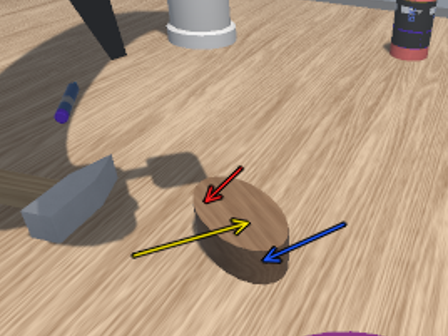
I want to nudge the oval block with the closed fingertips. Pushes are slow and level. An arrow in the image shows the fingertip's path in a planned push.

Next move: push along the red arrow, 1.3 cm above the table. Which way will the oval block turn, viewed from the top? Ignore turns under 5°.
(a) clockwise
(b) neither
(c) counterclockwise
c
